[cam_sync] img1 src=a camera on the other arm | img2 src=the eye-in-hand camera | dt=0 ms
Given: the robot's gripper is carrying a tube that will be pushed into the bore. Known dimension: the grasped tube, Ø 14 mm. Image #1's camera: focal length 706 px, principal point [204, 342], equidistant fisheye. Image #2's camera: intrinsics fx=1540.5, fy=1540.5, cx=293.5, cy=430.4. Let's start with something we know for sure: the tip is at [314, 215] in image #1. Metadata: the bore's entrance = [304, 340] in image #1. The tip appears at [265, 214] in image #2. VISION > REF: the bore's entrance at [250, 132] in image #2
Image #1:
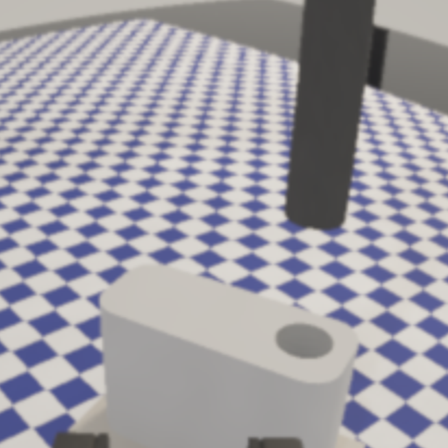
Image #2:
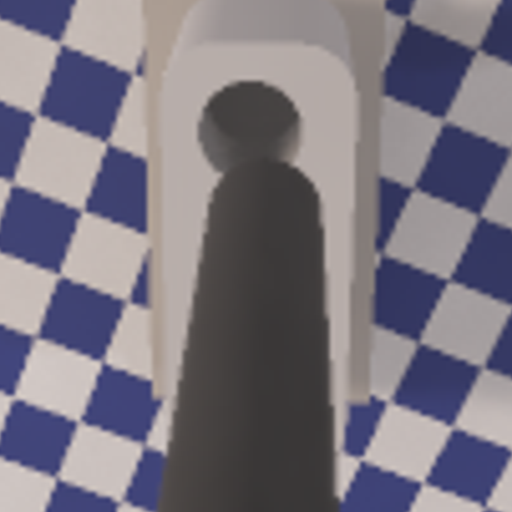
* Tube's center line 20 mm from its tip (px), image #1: [325, 131]
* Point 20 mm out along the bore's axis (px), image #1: [314, 272]
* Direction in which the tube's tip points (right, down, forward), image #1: [-0.04, 0.80, 0.60]
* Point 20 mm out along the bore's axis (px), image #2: [246, 170]
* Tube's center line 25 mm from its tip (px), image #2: [261, 283]
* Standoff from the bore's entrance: 36.0 mm
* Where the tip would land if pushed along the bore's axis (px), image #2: [269, 139]
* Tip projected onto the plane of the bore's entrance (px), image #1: [296, 345]

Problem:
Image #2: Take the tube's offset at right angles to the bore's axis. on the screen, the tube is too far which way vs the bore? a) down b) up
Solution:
a

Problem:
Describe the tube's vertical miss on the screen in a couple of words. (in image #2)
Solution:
Too far down
